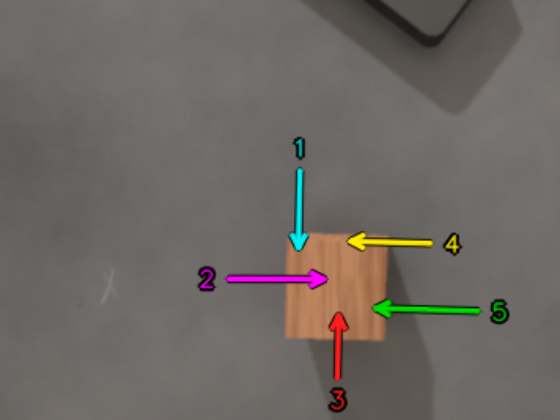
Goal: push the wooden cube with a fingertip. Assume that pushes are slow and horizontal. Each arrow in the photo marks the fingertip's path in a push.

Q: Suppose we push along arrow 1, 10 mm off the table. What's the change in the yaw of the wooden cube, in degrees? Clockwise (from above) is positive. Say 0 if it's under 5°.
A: -12
